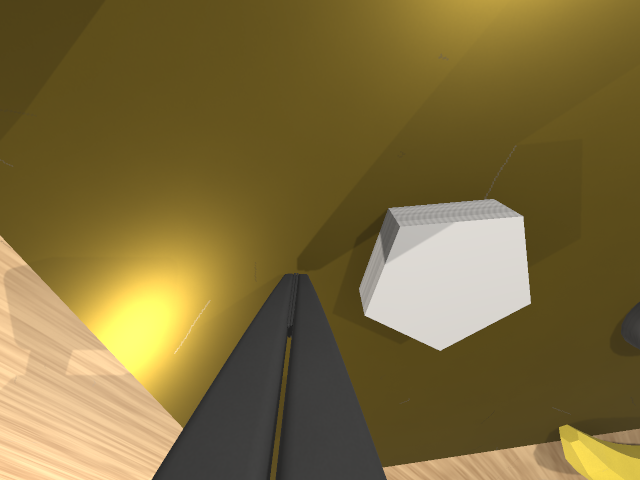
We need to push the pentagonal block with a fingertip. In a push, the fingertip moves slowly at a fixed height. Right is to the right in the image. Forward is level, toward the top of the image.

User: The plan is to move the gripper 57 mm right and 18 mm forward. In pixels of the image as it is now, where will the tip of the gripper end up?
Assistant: (418, 246)

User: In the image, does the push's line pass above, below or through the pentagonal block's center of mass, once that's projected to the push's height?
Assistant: Above it

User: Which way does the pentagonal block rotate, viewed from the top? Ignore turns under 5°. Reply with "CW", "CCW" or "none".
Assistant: CW
